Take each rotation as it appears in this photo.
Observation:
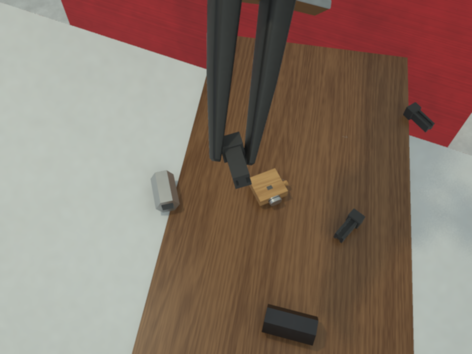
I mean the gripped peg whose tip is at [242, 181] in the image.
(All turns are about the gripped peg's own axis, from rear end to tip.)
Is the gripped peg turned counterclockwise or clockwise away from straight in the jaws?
Counterclockwise
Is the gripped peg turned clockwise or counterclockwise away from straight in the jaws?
Counterclockwise
